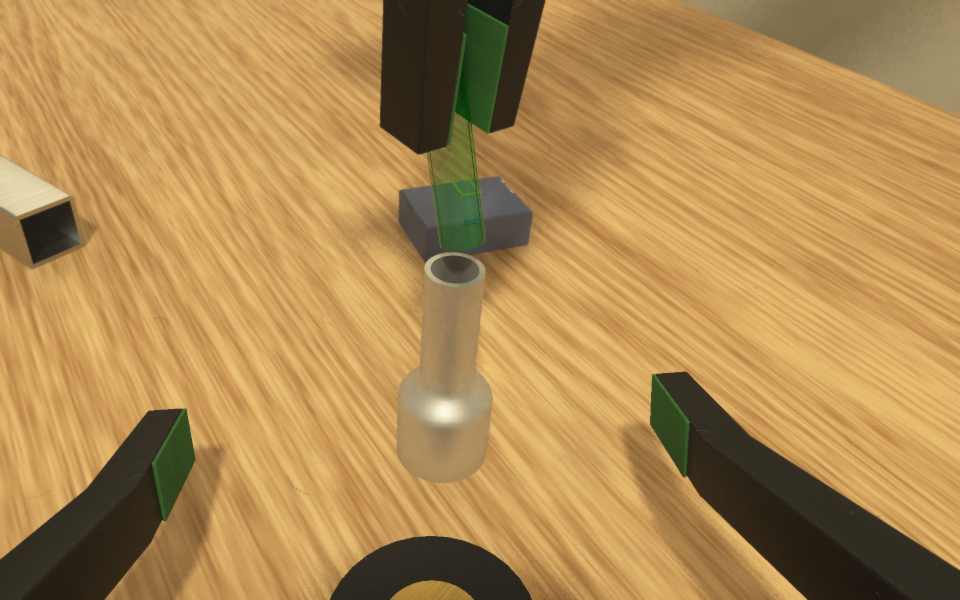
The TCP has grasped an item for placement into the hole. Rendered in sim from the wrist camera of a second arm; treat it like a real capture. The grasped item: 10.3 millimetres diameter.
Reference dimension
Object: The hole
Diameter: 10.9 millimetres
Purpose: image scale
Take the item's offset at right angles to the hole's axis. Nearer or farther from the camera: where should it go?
nearer
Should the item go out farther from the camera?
No
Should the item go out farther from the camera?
No
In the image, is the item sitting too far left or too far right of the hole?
Right
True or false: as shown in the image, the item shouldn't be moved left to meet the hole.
False
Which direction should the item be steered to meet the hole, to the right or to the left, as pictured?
It should be steered to the left.
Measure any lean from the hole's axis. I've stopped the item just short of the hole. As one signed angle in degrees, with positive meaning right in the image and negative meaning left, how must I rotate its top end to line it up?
12°
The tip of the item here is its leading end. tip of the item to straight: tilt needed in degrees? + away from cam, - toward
+14°
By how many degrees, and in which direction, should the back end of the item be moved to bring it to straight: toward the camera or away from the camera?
14°, toward the camera
